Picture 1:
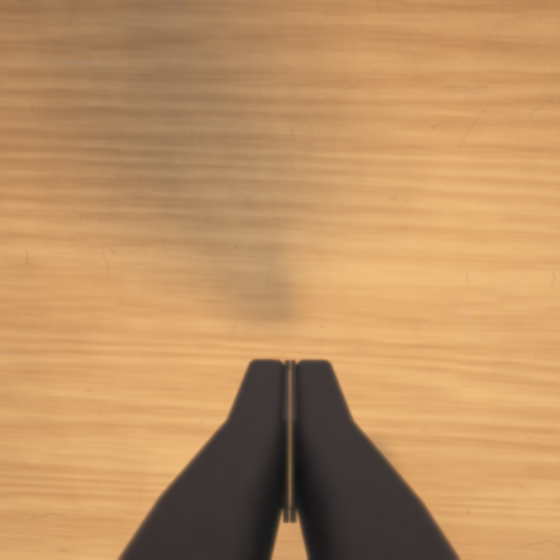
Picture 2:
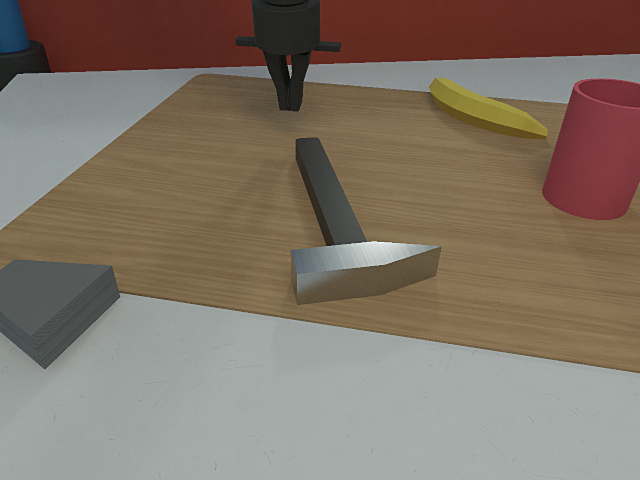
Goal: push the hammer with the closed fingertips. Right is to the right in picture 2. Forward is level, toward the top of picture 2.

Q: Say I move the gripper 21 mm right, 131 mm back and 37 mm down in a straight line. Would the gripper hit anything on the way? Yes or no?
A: Yes
